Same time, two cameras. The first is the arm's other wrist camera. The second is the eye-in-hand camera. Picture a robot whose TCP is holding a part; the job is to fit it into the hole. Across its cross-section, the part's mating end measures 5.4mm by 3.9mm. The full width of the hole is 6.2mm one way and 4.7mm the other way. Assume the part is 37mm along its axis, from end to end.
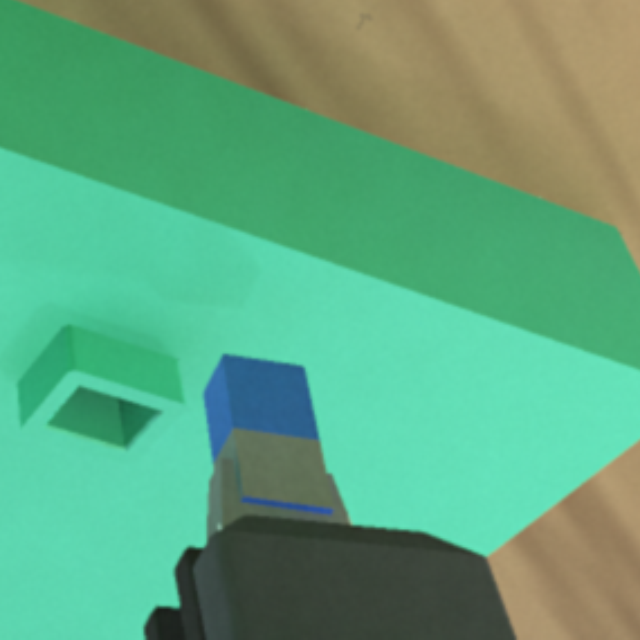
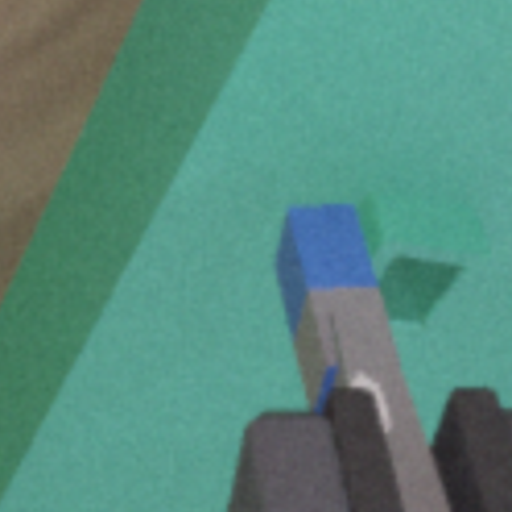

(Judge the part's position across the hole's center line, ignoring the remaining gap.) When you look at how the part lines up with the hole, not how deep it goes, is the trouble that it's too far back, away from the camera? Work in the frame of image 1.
No
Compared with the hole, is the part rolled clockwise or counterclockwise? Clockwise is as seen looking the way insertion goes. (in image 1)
counterclockwise
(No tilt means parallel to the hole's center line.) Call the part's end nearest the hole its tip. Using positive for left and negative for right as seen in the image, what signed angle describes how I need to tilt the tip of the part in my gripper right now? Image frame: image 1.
2°
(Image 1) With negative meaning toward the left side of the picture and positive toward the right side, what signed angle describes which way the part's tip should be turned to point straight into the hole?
-2°
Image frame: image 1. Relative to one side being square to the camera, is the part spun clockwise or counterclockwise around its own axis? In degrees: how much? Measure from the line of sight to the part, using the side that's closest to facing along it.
25° clockwise
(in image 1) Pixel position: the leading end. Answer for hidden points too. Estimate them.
(252,377)
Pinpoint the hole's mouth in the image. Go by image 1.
(102,419)
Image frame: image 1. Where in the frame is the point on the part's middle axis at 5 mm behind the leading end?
(264,442)
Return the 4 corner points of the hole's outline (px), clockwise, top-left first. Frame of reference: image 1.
(79,387), (160,412), (124,450), (45,426)
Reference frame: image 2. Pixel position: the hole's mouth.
(409,292)
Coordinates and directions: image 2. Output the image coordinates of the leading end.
(312,232)
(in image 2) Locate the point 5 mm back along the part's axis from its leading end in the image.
(331,305)
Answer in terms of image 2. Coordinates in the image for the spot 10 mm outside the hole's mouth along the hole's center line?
(451,436)
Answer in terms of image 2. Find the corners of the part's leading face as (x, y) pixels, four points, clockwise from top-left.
(286,204), (353,202), (337,258), (272,260)
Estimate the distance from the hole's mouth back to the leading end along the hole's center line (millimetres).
1.2
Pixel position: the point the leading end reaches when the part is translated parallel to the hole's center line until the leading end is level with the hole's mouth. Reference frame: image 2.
(308,215)
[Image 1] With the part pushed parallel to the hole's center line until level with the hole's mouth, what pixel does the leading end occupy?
(249,362)
